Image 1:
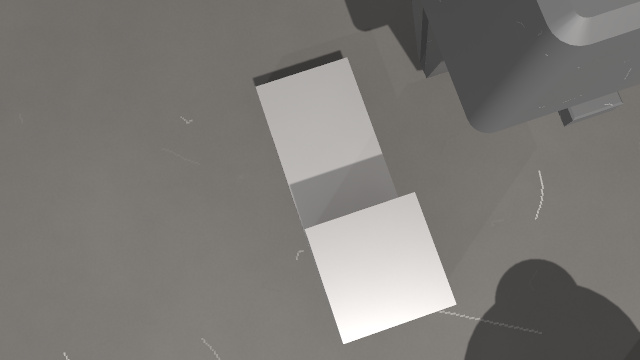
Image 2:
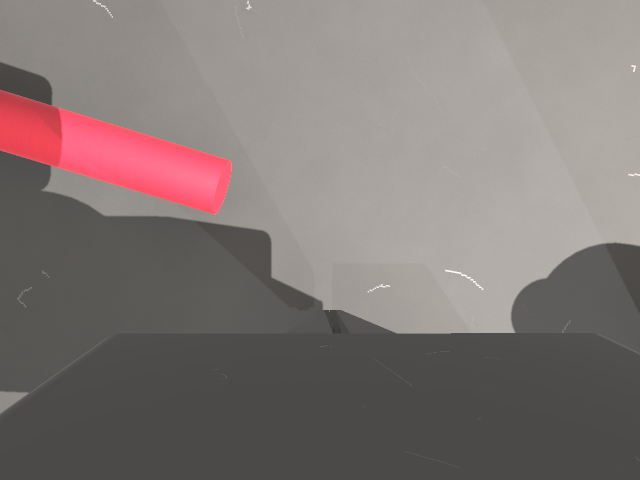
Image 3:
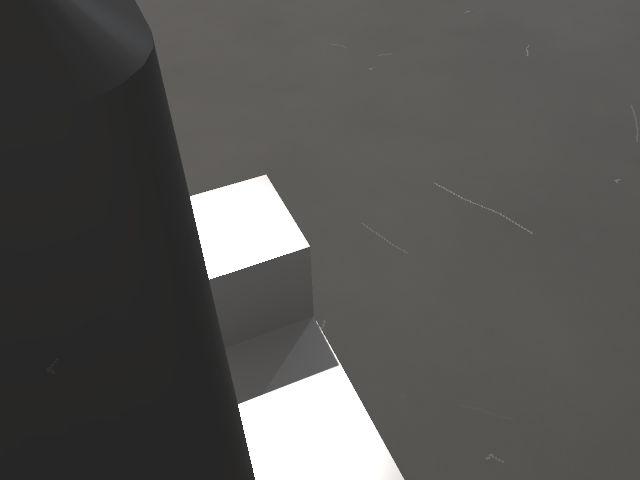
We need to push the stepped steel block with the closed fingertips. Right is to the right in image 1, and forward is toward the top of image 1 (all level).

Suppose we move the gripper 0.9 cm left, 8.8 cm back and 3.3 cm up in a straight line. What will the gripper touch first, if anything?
The stepped steel block
